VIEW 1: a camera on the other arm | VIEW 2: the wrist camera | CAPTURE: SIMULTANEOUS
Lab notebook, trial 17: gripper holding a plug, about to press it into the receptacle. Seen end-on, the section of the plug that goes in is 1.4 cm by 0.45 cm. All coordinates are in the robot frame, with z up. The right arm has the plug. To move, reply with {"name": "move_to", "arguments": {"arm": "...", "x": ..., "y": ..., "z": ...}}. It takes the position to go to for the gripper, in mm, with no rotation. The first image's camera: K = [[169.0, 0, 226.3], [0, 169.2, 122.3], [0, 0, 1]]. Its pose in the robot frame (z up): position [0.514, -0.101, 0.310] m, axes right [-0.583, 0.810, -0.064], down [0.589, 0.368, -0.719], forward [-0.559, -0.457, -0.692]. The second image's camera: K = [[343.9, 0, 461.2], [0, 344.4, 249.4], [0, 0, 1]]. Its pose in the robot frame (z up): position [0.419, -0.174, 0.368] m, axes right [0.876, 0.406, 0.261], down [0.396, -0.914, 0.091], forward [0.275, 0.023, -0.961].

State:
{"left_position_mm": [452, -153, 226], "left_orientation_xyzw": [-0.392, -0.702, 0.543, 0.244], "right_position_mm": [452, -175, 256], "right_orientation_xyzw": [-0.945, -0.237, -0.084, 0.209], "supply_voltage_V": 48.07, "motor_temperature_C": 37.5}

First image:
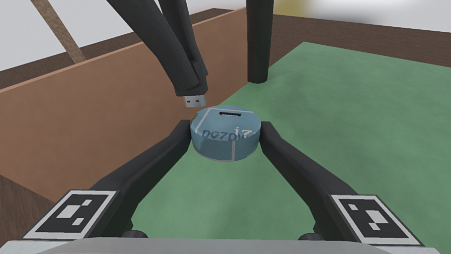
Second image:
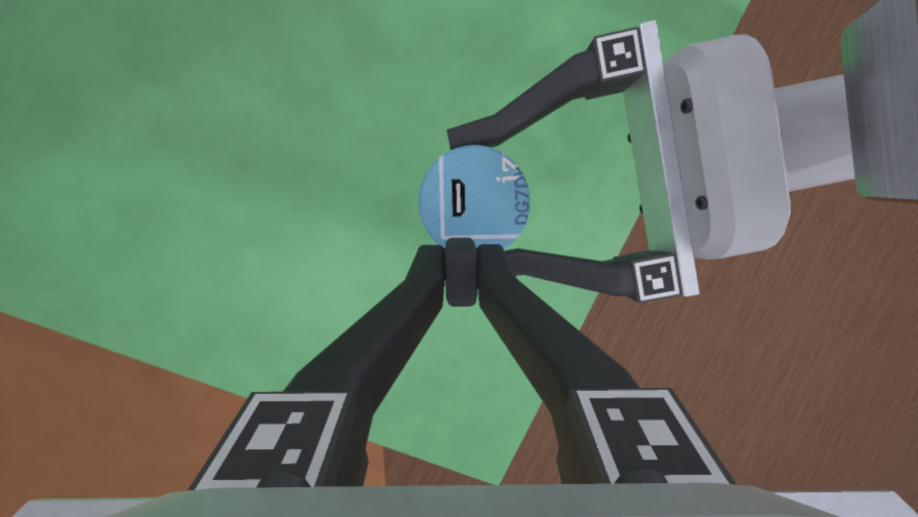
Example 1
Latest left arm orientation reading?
[-0.392, -0.702, 0.543, 0.244]
